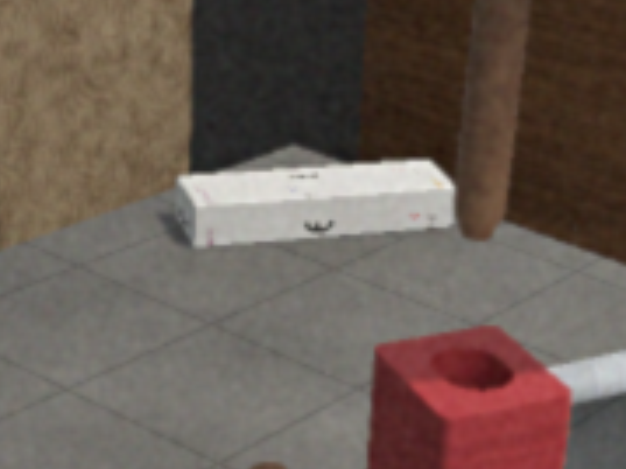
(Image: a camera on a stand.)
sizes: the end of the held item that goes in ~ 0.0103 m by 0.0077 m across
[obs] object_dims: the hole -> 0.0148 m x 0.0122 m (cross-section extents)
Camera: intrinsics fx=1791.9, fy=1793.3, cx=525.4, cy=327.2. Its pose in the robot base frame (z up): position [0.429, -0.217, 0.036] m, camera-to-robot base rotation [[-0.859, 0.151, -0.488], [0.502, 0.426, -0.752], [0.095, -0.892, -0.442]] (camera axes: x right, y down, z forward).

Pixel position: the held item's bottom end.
[475, 232]

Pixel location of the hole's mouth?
[472, 369]

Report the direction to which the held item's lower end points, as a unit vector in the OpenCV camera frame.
[-0.12, 0.89, 0.43]

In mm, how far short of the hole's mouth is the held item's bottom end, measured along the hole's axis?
26.0 mm

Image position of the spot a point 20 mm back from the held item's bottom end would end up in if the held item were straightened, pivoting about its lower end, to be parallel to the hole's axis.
[487, 108]

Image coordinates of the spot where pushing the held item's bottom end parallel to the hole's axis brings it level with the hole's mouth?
[462, 383]

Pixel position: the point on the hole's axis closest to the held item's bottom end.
[485, 220]

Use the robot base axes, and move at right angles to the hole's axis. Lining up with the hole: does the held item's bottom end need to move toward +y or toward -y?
-y

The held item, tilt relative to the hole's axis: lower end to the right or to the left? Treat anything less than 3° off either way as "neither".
neither

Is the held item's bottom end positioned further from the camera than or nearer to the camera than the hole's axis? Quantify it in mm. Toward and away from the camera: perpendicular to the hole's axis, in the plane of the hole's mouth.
5.2 mm nearer

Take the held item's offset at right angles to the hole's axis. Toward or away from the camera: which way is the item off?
Toward the camera

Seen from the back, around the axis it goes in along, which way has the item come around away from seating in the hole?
Clockwise

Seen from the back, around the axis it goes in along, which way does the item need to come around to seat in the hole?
Counterclockwise

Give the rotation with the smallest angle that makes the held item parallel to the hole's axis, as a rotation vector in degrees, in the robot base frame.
[0, 2, 0]

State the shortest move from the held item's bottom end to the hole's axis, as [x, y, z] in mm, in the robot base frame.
[-3.9, -3.8, 0.0]
